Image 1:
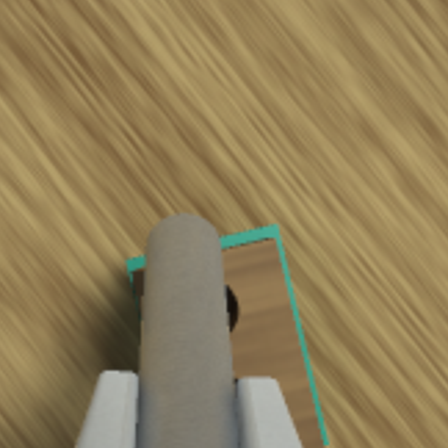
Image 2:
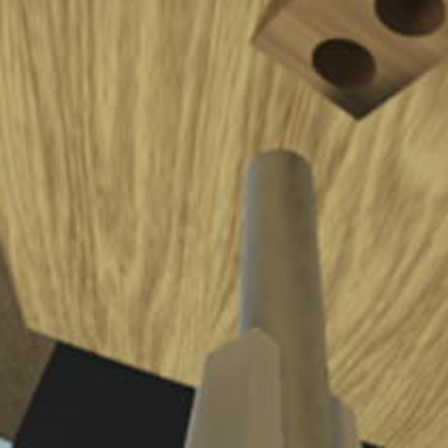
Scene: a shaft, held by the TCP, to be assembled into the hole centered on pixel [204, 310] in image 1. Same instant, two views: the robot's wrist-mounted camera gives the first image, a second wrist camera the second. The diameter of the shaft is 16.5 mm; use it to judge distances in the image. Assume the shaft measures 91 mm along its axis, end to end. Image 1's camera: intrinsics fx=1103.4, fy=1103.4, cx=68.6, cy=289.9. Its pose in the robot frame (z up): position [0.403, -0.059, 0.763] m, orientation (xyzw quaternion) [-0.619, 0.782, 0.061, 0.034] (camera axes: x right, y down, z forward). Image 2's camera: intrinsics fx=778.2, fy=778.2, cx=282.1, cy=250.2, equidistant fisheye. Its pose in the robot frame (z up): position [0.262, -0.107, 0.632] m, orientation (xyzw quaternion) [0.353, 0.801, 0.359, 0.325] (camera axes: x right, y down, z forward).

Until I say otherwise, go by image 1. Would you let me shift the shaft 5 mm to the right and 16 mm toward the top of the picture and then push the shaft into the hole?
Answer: No. That move goes the wrong way. Swing the shaft's tail end 23° toward the top of the picture, pivoting on its tip. Move the shaft 5 mm to the right and 16 mm toward the bottom of the picture. Then slide it straight in.
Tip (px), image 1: [183, 248]
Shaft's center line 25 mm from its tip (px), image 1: [184, 298]
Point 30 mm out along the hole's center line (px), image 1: [203, 320]
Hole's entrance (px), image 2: [343, 63]
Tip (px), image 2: [279, 177]
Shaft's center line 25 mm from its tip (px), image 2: [280, 243]
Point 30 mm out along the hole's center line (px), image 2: [314, 151]
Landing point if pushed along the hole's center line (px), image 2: [308, 96]
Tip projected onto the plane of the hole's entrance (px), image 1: [186, 246]

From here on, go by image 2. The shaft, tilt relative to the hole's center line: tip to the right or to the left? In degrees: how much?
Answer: 12° left

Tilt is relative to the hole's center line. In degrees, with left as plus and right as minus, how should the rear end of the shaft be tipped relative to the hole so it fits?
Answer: +12°
